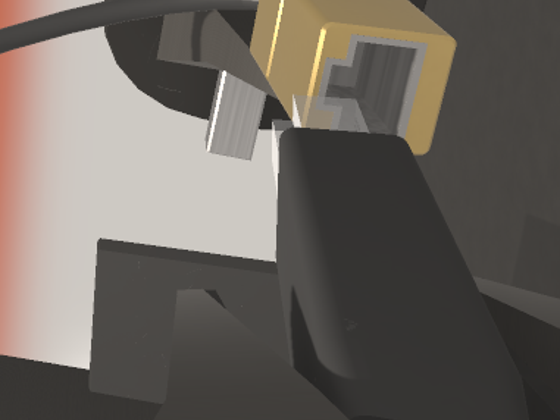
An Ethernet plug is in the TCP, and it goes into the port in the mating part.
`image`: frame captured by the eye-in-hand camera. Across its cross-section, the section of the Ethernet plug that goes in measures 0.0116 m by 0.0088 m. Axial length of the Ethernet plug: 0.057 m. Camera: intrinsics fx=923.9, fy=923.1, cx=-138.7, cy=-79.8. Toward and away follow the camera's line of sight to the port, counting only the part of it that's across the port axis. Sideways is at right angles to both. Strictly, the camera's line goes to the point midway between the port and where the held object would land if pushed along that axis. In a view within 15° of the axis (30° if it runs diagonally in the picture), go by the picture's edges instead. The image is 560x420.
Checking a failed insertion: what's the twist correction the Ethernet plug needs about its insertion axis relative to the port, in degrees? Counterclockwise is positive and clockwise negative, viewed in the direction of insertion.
-8°

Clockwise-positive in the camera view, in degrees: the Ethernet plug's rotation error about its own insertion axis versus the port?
-8°
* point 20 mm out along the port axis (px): (449, 175)
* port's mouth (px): (377, 90)
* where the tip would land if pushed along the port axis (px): (313, 128)
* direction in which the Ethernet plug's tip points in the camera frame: [0.34, -0.20, 0.92]

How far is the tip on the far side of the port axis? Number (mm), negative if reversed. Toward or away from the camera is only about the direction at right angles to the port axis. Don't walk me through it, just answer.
+0.2

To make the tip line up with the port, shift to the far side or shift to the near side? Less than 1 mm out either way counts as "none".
none
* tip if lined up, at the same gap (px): (388, 103)
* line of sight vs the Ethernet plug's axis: 25 degrees
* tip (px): (322, 141)
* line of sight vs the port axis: 30 degrees

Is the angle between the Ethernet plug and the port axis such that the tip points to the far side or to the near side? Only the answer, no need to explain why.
far side

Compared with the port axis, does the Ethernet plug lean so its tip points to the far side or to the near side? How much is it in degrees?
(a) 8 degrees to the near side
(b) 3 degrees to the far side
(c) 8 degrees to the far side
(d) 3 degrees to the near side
c
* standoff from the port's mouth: 3.5 mm
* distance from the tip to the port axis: 8.5 mm
